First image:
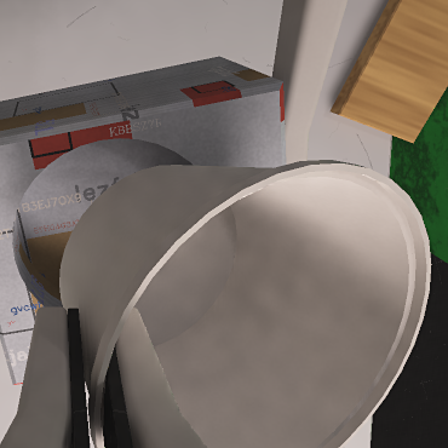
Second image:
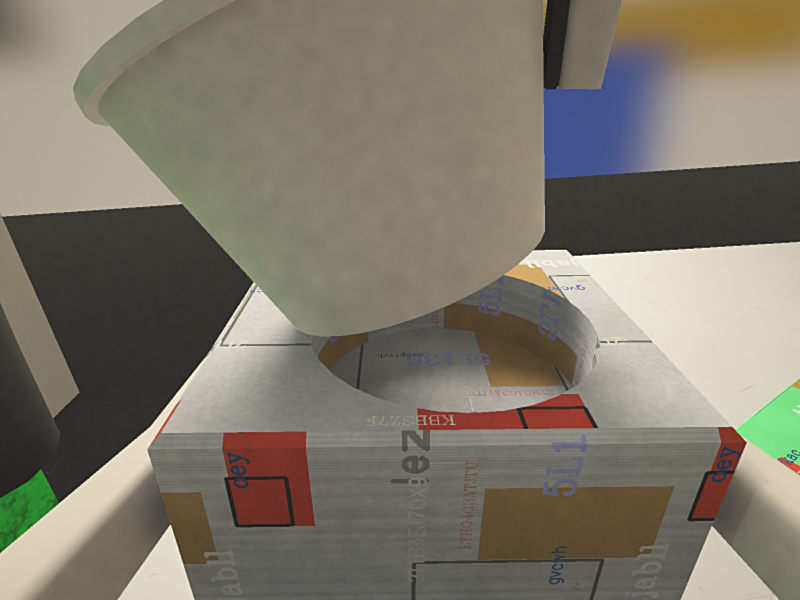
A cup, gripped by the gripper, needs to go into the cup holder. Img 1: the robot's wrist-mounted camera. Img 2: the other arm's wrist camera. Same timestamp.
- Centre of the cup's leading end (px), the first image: [153, 263]
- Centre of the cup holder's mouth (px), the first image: [116, 241]
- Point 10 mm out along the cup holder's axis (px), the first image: [121, 260]
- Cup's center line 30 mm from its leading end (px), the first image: [245, 335]
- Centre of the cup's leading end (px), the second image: [412, 264]
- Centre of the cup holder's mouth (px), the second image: [450, 321]
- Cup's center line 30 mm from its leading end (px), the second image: [339, 80]
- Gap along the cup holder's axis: 9.7 mm
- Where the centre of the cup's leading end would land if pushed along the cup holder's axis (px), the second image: [412, 315]
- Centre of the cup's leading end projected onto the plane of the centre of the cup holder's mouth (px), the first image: [146, 245]
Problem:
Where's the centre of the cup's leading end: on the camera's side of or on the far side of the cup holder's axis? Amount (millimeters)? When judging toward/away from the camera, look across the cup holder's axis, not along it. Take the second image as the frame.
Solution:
Far side, 1.7 mm
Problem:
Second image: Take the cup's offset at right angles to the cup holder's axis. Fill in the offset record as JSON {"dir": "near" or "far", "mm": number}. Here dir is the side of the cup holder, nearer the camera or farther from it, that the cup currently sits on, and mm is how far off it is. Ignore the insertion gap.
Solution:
{"dir": "far", "mm": 1.7}
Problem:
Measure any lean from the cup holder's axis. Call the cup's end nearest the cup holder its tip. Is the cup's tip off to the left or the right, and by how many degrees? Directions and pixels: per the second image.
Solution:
The right, 22°
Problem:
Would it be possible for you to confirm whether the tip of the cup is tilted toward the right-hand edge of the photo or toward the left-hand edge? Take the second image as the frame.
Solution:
It is tilted toward the right-hand edge.
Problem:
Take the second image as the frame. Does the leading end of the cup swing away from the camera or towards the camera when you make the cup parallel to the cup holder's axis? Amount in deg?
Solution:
Away, 3 degrees
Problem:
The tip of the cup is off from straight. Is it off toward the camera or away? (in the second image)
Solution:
toward
